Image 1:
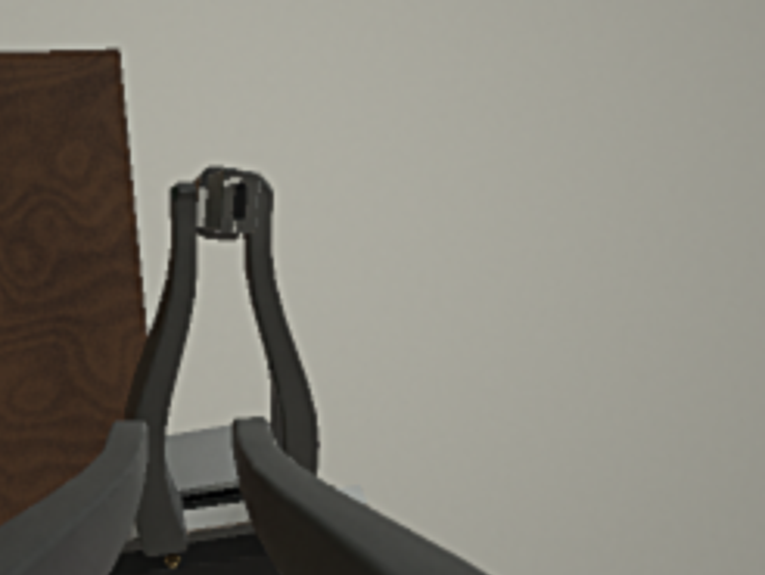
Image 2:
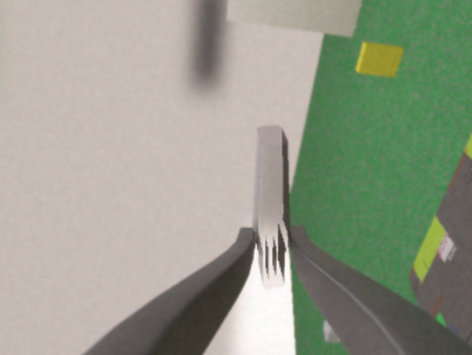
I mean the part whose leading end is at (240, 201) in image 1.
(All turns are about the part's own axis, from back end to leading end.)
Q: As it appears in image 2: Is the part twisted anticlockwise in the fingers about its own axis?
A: Yes

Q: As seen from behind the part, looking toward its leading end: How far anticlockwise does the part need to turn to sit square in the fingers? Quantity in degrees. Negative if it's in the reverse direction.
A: -11

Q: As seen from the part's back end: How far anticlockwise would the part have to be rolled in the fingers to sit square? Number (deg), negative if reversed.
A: -11

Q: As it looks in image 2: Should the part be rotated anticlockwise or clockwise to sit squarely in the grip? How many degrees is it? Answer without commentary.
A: Clockwise, 11°
